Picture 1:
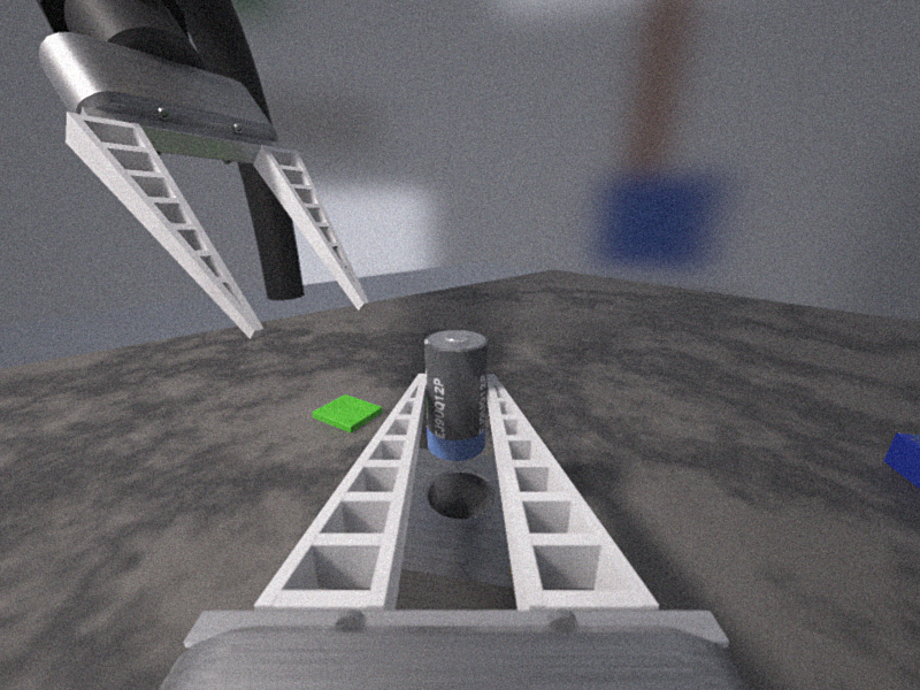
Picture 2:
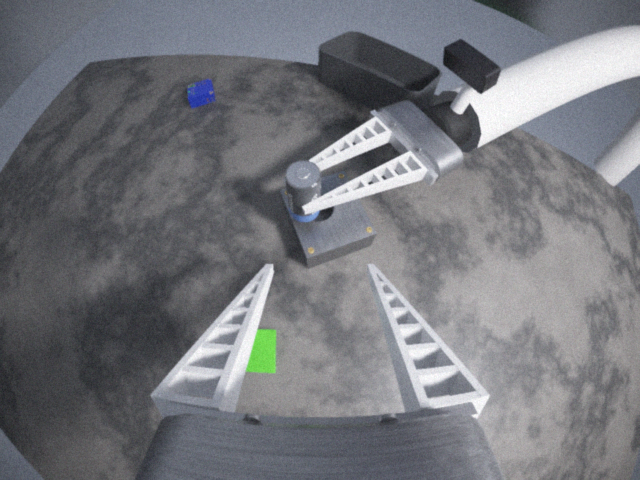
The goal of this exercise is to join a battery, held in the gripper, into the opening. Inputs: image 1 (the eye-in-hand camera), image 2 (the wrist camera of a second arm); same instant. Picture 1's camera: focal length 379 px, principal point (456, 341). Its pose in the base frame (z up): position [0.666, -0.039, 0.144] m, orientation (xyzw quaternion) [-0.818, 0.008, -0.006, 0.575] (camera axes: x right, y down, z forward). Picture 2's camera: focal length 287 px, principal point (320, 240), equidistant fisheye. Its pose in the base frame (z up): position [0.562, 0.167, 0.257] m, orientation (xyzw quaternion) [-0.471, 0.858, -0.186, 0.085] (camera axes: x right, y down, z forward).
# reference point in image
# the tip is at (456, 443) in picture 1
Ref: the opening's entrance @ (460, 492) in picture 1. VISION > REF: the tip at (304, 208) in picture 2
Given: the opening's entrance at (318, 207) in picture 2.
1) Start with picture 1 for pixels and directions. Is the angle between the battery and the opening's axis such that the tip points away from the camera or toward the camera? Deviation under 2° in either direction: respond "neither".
neither
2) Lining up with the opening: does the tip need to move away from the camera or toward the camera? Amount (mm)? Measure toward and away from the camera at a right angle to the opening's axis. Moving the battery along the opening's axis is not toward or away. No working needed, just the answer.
15.5 mm toward
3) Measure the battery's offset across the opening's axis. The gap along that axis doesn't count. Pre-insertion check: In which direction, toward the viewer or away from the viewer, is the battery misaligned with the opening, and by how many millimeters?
Away from the viewer, 15.5 mm
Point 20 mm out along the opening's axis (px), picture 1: (460, 452)
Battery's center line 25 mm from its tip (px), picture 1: (456, 394)
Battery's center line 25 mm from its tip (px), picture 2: (303, 193)
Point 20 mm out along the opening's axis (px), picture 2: (318, 195)
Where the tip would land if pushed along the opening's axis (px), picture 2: (304, 216)
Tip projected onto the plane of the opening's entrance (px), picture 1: (456, 468)
